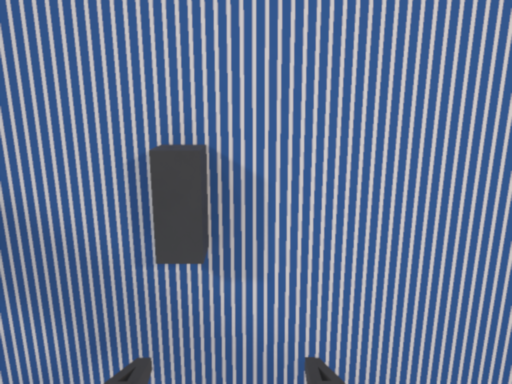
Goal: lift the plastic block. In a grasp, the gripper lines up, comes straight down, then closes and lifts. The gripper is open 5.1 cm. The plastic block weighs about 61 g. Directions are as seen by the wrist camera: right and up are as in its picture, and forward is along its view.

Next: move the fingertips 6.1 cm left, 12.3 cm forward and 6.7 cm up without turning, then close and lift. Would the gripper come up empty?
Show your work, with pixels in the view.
Open fingertips: (109, 177) and (186, 177)
Their height above the table: 1.3 cm
Way in: a finger hits the plastic block at (181, 179).
Answer: Yes.
